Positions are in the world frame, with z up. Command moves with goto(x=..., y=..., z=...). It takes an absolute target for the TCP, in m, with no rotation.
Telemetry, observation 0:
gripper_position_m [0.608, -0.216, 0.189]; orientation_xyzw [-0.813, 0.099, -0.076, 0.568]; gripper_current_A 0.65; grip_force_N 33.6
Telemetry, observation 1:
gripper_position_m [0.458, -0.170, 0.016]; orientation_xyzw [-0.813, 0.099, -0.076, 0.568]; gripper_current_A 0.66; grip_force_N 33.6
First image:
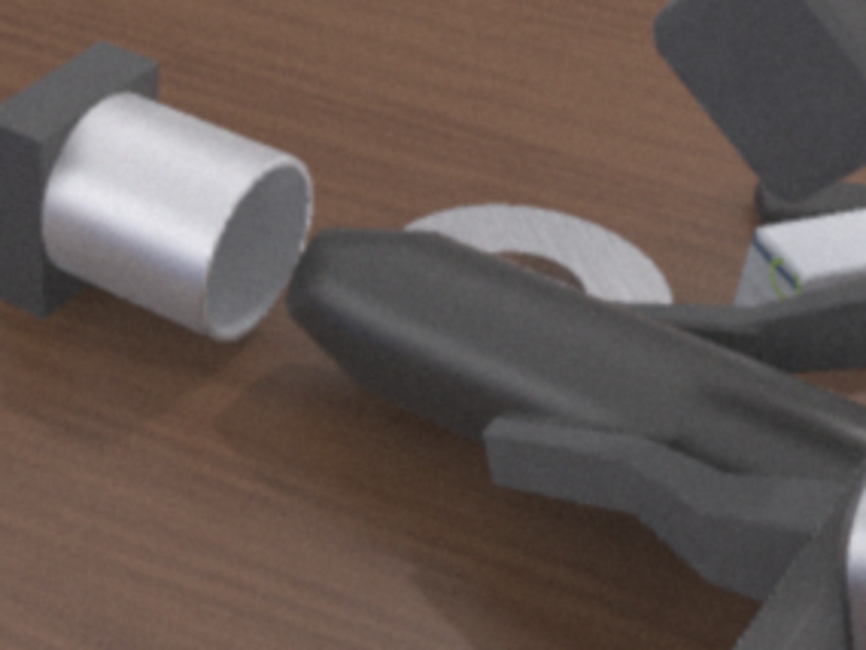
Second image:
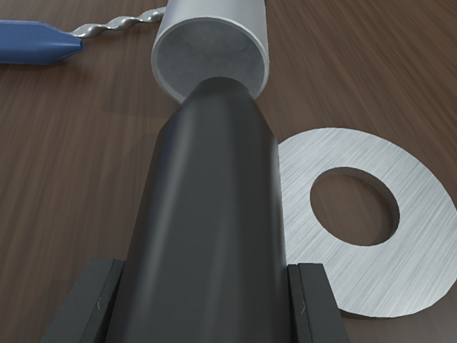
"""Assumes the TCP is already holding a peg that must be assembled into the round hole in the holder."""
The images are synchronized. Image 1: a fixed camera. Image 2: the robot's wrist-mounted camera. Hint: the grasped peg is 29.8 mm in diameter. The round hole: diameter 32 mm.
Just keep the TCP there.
goto(x=0.458, y=-0.170, z=0.016)

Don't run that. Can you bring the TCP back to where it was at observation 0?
goto(x=0.608, y=-0.216, z=0.189)
